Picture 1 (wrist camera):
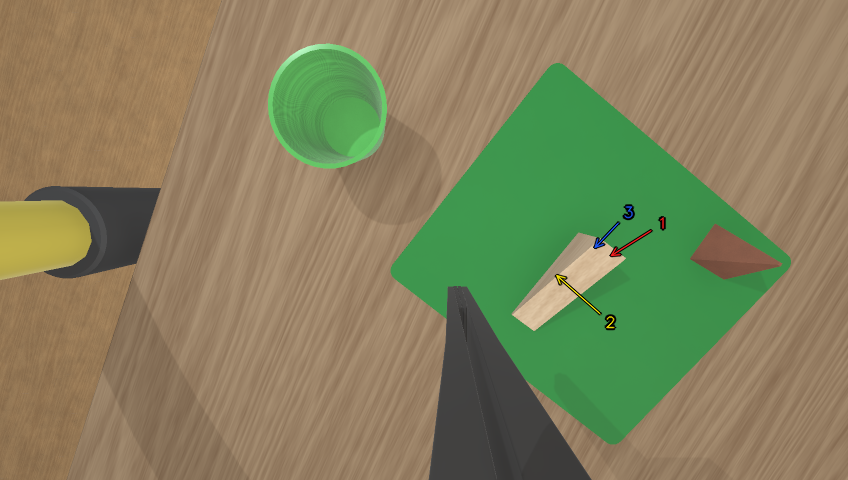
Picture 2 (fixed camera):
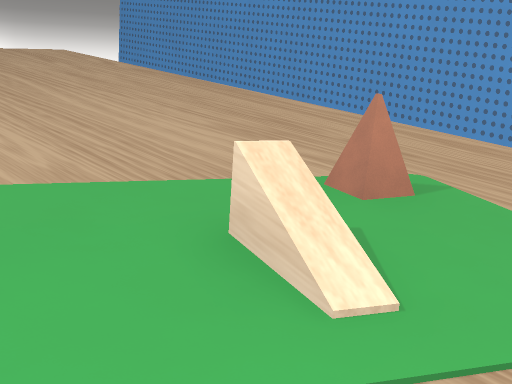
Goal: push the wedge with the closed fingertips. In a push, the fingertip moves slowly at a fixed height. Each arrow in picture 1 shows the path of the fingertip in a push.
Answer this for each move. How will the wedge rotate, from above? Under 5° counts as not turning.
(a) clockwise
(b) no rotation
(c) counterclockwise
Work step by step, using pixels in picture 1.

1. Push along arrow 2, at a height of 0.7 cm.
Center of mass: (571, 273)
Path: (600, 313) to (556, 275)
Looking along the push, its line passes 1.0 cm left of the center of mass.
Pushing on the left turns it clockwise.
Answer: a
